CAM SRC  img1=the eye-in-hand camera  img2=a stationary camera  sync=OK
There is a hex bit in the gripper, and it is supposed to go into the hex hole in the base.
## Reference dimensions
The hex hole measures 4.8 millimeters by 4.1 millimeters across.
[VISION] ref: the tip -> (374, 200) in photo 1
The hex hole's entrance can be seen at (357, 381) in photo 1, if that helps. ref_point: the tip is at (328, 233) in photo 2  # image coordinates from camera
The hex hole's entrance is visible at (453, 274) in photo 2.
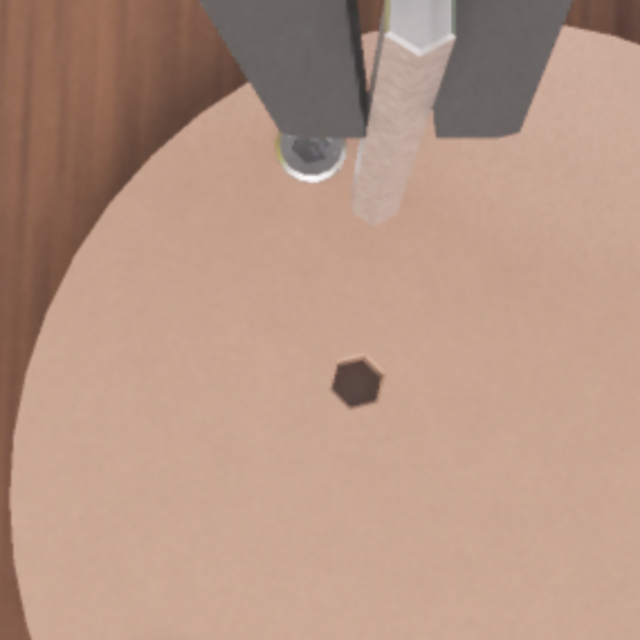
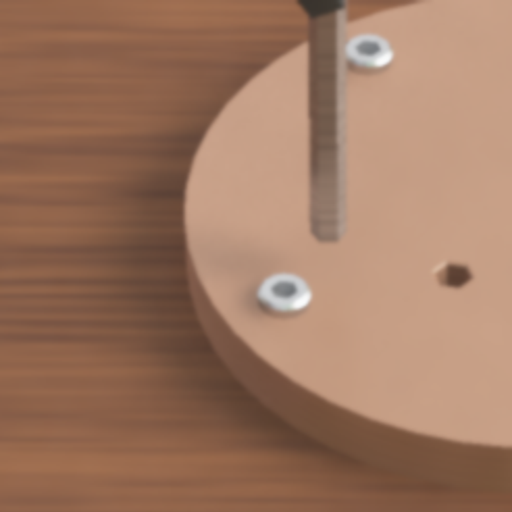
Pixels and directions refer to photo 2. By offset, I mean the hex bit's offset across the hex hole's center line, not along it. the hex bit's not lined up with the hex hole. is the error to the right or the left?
to the left
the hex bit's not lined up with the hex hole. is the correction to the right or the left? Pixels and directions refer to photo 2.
to the right
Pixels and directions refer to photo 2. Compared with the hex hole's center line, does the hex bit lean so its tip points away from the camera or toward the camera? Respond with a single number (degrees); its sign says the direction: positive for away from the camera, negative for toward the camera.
0.0
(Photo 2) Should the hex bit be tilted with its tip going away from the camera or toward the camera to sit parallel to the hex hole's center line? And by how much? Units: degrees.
0.0°
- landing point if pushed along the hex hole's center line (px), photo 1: (371, 211)
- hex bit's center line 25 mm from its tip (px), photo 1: (387, 148)
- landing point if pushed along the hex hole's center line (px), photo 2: (328, 270)
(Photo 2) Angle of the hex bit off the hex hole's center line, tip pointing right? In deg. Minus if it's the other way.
0.0
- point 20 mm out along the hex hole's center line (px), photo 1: (365, 364)
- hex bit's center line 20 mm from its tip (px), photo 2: (327, 103)
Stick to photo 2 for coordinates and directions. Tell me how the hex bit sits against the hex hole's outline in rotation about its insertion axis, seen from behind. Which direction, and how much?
Counterclockwise, 13.9 degrees
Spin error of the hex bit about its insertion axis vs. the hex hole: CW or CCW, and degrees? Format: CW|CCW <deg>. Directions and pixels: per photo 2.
CCW 13.9
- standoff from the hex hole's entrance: 6.0 mm
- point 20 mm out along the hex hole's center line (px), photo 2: (456, 146)
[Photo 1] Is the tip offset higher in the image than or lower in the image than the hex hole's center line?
higher
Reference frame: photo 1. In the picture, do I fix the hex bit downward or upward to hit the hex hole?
Fix it downward in the picture.
